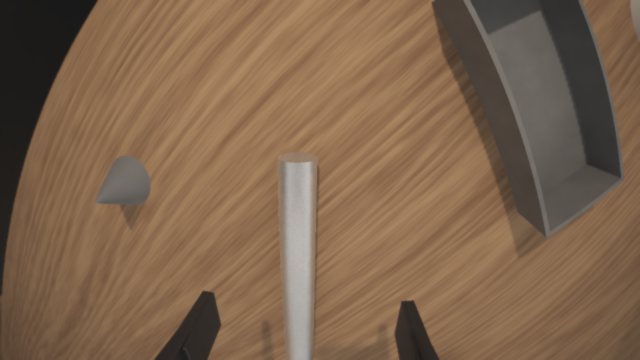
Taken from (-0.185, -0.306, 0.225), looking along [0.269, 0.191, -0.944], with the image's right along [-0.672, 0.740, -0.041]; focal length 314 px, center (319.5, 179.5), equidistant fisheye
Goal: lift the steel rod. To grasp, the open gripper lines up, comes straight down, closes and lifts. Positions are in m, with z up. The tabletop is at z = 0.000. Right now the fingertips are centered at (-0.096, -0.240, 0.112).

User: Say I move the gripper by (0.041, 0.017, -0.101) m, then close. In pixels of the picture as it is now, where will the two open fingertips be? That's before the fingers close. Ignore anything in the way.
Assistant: (245, 264) and (353, 269)

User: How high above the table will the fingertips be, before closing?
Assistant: 0.012 m

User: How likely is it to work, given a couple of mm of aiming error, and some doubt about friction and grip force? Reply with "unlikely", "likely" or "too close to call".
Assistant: likely

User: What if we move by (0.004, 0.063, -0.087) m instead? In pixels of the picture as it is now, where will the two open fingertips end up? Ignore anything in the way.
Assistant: (315, 281) and (425, 281)

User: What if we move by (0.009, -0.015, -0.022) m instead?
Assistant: (200, 276) and (360, 286)

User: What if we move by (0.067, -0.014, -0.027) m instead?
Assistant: (166, 315) and (294, 331)

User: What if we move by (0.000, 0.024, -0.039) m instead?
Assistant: (267, 289) and (411, 292)

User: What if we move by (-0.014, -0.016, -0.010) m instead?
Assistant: (212, 265) and (395, 273)

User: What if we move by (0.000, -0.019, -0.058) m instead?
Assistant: (222, 232) and (362, 238)

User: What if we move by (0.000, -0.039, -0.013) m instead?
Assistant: (167, 247) and (340, 259)
